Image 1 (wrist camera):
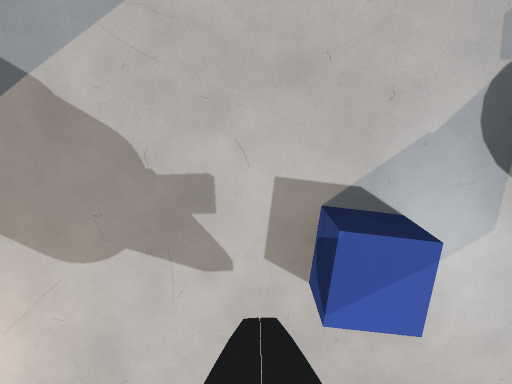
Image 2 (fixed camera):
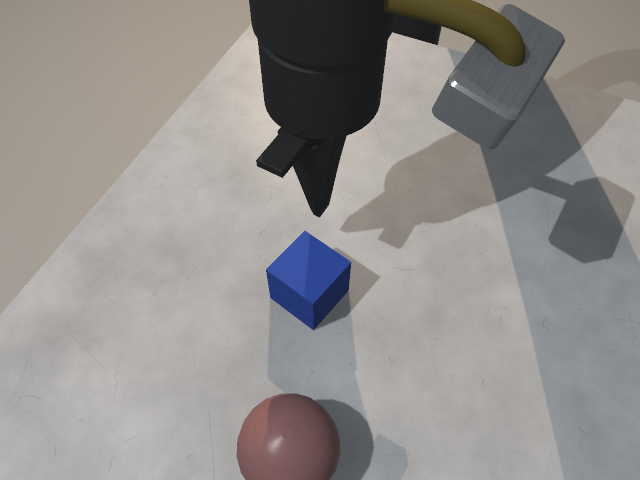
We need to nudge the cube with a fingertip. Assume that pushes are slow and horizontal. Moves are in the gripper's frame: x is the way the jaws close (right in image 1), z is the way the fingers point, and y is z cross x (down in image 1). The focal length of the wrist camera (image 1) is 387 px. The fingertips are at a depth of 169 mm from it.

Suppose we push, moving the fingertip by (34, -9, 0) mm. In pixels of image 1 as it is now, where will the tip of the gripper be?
(339, 300)

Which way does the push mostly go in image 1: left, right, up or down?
right

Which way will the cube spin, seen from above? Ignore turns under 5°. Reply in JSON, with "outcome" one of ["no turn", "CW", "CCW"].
{"outcome": "CCW"}
